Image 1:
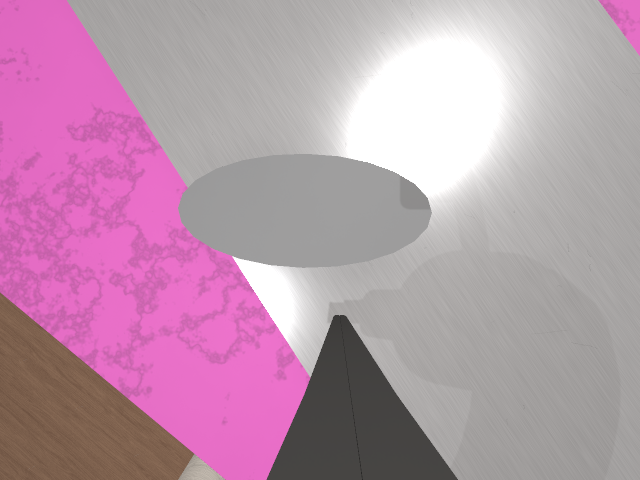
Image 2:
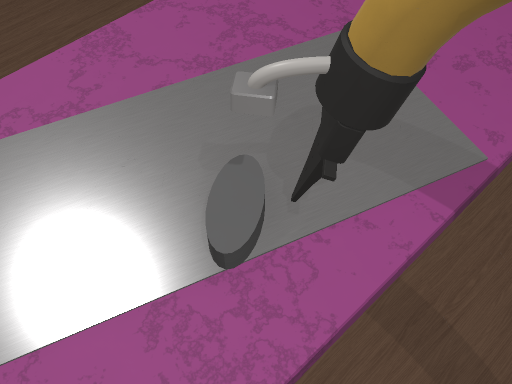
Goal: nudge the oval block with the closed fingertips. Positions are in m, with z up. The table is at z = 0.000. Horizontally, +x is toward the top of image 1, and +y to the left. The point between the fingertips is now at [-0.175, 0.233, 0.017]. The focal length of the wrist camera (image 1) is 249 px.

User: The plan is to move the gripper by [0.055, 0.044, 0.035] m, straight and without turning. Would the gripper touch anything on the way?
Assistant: No

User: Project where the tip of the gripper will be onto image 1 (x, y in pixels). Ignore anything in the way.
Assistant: [243, 212]

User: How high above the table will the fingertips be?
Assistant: 0.051 m

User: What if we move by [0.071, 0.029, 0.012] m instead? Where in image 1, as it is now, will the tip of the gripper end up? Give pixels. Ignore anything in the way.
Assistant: [285, 189]

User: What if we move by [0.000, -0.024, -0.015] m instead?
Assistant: [376, 312]
